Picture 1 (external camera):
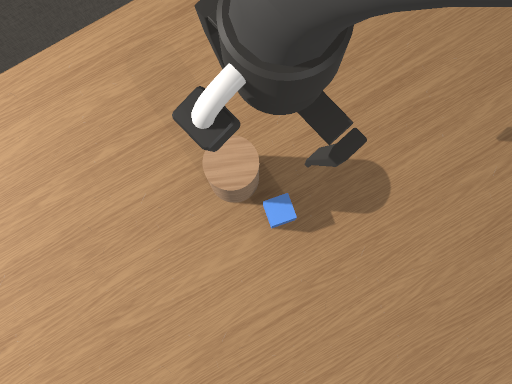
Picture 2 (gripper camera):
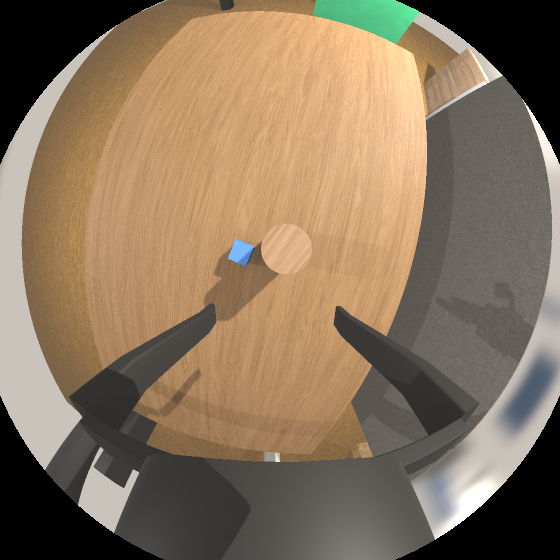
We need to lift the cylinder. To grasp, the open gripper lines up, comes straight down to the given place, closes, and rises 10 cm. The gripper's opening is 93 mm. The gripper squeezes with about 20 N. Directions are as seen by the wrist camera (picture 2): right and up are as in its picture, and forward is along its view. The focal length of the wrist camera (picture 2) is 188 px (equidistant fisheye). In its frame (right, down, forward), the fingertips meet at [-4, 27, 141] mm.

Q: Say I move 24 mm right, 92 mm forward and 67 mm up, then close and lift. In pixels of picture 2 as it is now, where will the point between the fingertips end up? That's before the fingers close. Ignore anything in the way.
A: [296, 247]

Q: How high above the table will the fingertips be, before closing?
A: 64 mm

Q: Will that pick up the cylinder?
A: Yes

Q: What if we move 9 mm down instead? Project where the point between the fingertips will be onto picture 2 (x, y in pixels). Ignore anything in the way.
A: [274, 327]

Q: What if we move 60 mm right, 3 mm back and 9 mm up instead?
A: [352, 302]

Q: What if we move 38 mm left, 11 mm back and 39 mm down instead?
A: [225, 367]

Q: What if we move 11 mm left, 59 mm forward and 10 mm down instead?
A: [266, 314]
